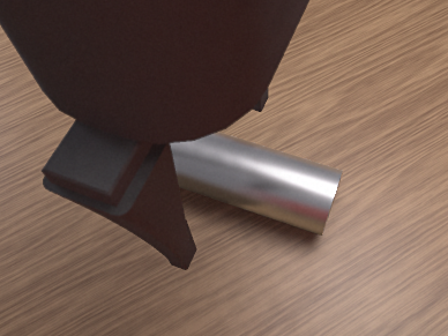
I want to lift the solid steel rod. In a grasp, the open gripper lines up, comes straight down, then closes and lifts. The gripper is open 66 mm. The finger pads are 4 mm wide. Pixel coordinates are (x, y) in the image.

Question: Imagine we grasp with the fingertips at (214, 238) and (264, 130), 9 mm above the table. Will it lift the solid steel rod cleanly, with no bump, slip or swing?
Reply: Yes.
